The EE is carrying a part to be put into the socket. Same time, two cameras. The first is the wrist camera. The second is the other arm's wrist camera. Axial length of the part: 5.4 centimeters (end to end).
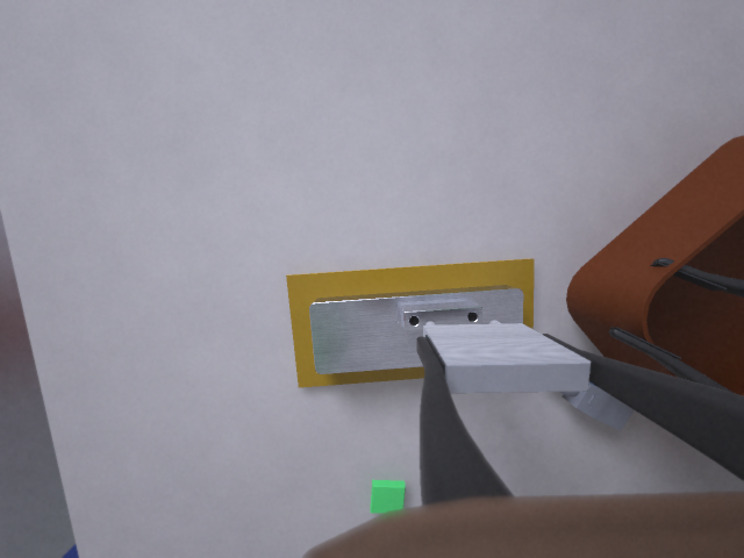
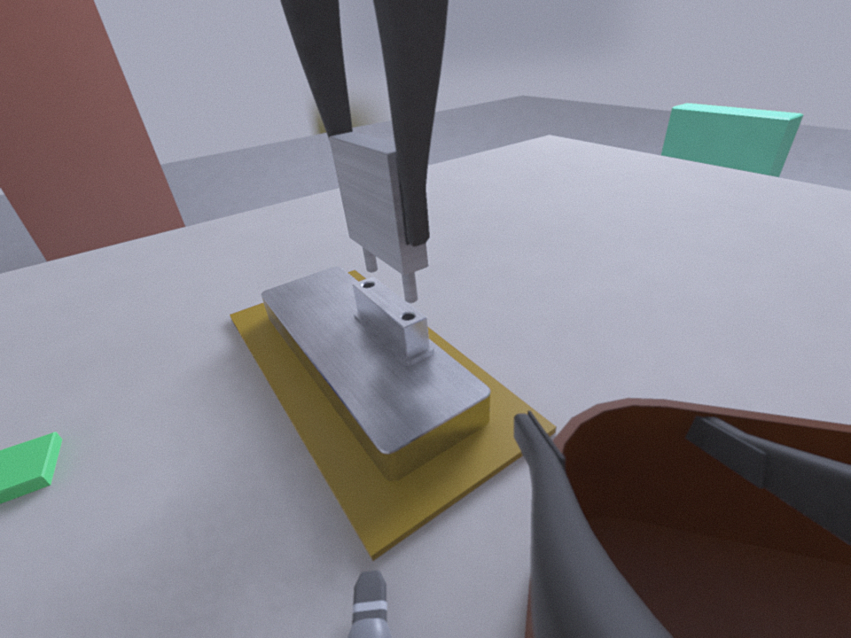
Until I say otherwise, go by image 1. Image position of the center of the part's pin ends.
[461, 324]

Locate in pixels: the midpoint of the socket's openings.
[443, 319]

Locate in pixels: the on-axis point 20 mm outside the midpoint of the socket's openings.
[456, 330]

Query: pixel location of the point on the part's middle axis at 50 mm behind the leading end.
[511, 371]

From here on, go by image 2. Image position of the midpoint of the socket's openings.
[387, 299]

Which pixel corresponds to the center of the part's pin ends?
[390, 284]

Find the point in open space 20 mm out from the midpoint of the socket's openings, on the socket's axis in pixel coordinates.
[381, 256]

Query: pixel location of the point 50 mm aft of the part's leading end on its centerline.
[370, 154]

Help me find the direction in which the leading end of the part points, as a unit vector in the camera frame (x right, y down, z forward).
[0.10, 0.83, 0.54]

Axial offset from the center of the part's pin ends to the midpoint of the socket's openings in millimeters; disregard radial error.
10.3 mm

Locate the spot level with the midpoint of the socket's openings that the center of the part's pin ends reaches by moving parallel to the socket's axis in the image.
[393, 306]

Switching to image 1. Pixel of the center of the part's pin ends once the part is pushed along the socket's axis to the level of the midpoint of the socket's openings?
[455, 319]

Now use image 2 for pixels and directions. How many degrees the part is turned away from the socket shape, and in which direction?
2° clockwise

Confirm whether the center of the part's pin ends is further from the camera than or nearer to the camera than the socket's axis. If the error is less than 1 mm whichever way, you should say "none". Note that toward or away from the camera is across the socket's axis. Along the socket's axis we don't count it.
nearer

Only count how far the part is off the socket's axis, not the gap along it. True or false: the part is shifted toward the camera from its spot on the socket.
True

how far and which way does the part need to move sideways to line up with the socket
2.3 mm left

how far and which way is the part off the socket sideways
2.3 mm right

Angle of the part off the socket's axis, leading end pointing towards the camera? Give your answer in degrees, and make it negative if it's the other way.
+2

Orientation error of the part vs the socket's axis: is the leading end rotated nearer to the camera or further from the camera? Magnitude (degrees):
nearer, 2°

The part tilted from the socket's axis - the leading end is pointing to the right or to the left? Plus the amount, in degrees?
right, 1°

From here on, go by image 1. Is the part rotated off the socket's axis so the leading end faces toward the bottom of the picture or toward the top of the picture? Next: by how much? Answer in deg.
up, 1°
